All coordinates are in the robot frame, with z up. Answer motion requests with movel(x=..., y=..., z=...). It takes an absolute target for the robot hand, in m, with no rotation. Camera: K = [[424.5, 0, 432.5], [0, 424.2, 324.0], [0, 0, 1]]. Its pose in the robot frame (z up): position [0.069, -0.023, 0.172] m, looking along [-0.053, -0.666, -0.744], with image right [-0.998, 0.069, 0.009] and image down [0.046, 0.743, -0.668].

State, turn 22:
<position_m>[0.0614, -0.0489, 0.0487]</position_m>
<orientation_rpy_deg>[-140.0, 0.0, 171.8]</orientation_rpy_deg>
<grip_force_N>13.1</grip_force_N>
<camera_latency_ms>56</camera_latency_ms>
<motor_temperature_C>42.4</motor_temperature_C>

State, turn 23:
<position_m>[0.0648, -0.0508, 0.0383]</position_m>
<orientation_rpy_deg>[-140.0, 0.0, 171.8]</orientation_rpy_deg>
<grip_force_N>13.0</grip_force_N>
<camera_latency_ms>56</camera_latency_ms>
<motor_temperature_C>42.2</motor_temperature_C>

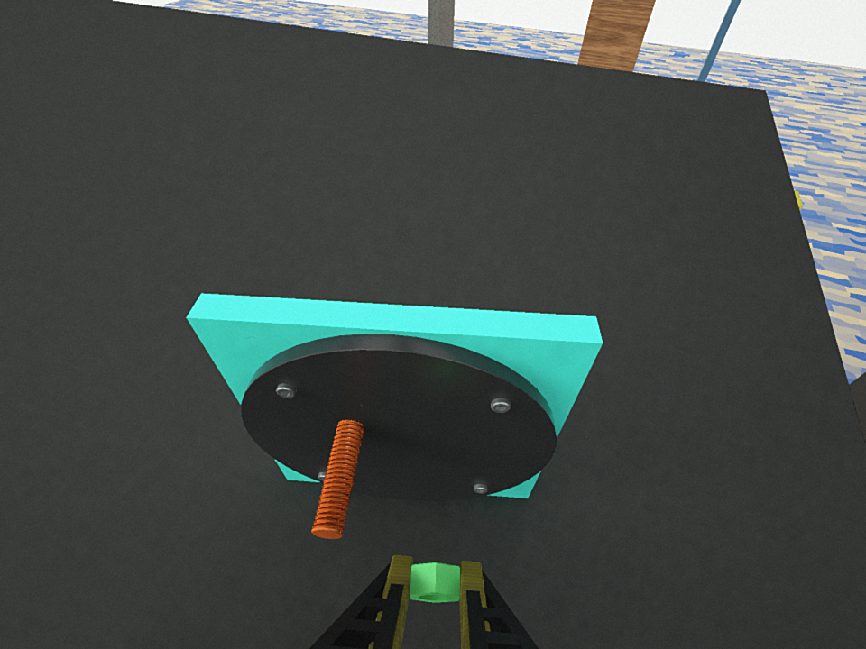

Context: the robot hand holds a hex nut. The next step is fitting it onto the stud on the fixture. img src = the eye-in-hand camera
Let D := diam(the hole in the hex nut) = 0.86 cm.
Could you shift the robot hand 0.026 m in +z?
movel(x=0.0648, y=-0.0508, z=0.0643)

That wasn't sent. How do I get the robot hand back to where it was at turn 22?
movel(x=0.0614, y=-0.0489, z=0.0487)

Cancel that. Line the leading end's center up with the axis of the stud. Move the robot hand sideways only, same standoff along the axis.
movel(x=0.0917, y=-0.0547, z=0.0560)
